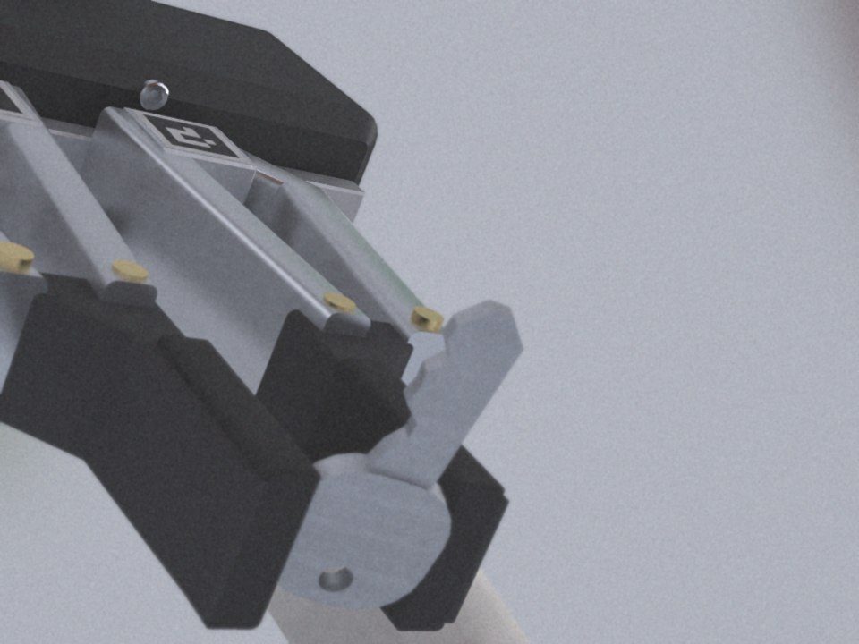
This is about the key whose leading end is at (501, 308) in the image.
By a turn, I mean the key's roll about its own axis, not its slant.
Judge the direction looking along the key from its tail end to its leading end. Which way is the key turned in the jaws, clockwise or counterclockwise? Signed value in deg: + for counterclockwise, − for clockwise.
15.6
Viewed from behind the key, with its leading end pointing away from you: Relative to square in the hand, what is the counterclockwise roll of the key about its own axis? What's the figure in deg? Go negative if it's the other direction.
15.6
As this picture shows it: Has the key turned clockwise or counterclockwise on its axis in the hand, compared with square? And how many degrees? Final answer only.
clockwise, 15.6°
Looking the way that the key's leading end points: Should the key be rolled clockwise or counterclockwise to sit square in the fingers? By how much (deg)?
clockwise, 15.6°
